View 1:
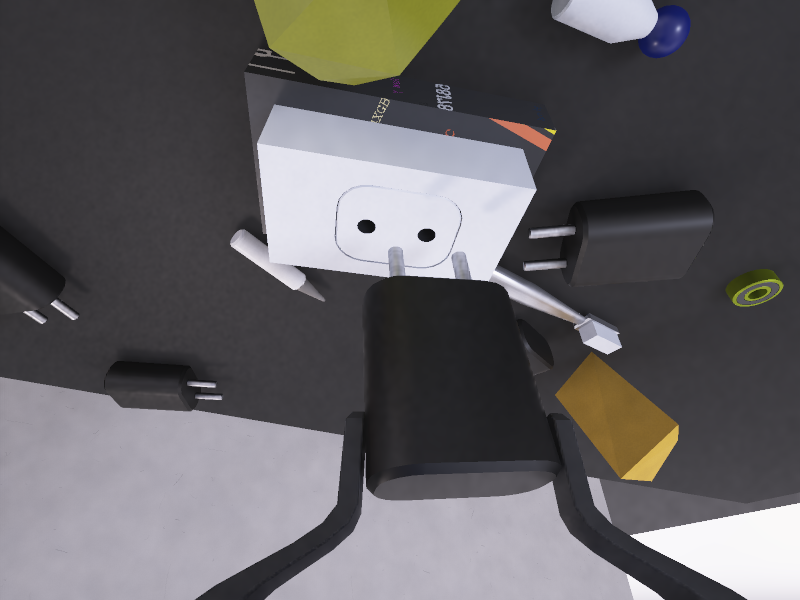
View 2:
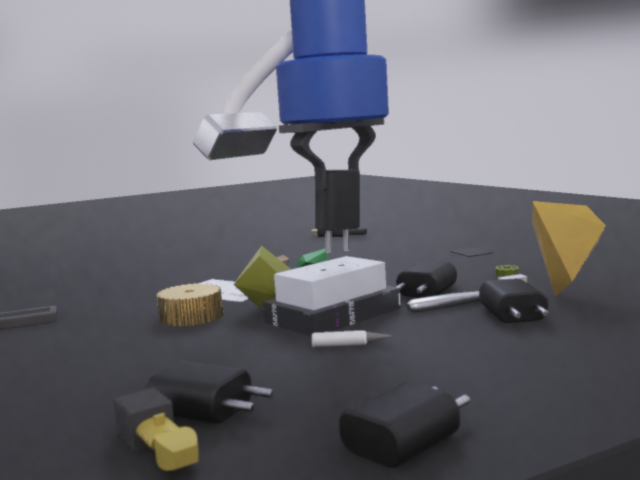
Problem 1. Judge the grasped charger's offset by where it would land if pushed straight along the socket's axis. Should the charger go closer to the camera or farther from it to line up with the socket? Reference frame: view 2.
Closer
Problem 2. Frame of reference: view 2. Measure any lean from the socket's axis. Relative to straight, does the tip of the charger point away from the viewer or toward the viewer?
toward
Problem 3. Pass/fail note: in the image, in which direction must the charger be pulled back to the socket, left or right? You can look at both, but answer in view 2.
Left
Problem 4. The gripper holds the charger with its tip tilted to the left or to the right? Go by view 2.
The tip is tilted to the left.
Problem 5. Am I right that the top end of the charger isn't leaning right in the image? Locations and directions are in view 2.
No
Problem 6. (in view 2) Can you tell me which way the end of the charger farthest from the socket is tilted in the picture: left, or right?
Right
